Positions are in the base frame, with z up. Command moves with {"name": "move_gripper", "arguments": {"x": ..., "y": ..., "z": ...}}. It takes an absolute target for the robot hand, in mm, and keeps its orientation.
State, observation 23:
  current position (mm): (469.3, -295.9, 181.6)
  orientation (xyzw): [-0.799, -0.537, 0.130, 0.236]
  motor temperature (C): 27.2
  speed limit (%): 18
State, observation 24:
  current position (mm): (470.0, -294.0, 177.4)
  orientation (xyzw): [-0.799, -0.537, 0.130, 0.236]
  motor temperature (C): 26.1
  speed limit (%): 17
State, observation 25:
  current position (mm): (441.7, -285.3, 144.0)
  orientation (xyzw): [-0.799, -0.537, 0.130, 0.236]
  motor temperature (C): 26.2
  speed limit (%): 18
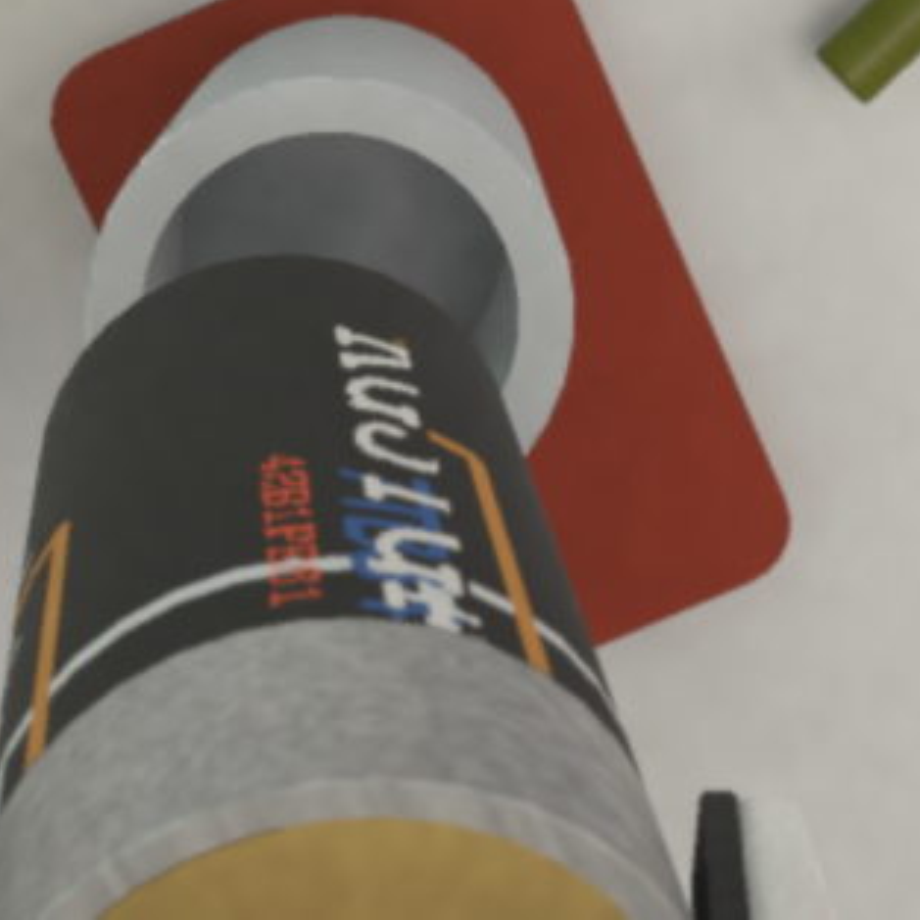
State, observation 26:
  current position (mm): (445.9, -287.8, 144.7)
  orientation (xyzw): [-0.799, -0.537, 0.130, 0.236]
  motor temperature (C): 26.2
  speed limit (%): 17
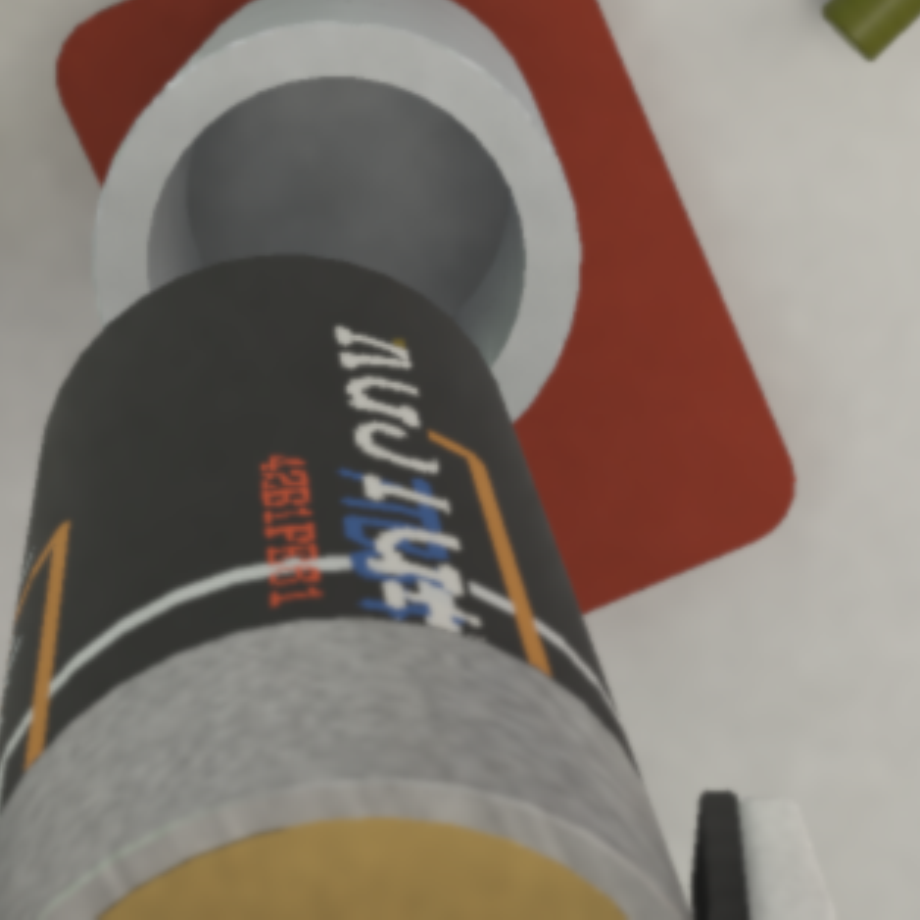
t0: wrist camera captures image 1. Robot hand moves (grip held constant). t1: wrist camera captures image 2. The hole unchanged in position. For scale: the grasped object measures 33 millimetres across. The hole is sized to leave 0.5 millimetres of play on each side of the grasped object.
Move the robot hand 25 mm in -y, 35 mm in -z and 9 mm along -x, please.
{"name": "move_gripper", "arguments": {"x": 436.9, "y": -312.8, "z": 109.7}}
